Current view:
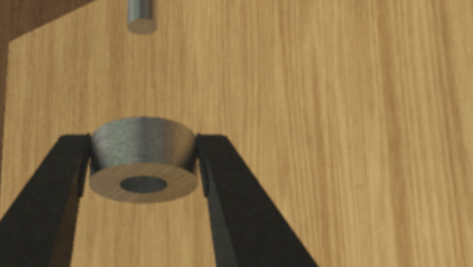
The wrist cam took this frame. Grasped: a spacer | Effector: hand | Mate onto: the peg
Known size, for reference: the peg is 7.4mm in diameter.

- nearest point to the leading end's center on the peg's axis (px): (142, 129)
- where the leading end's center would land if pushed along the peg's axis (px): (143, 41)

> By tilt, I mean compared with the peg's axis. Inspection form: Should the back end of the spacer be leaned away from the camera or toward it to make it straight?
The back end should be leaned 4° away from the camera.

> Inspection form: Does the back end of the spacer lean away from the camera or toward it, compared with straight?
The back end leans 4° toward the camera.

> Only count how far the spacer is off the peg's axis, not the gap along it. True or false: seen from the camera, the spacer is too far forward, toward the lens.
False

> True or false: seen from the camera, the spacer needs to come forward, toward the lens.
True
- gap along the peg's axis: 26.6 mm
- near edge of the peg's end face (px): (142, 18)
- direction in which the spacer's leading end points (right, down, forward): [0.00, -0.86, 0.51]
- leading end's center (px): (143, 140)
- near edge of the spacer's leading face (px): (143, 115)
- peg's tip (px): (142, 27)
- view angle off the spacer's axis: 65 degrees
